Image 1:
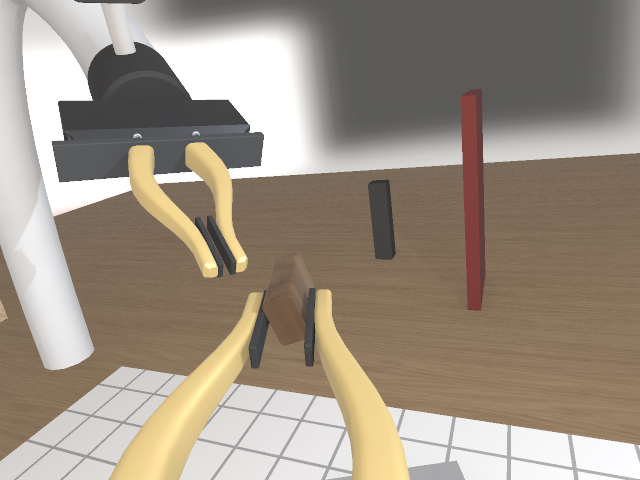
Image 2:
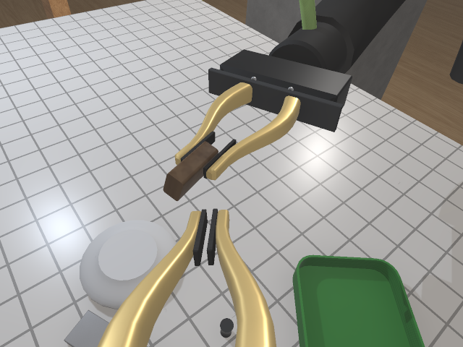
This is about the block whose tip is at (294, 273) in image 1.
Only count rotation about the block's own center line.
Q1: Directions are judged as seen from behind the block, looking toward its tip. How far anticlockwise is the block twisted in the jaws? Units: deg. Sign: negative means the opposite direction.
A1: 19
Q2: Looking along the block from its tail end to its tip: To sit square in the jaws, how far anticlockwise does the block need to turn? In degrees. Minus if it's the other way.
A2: -19
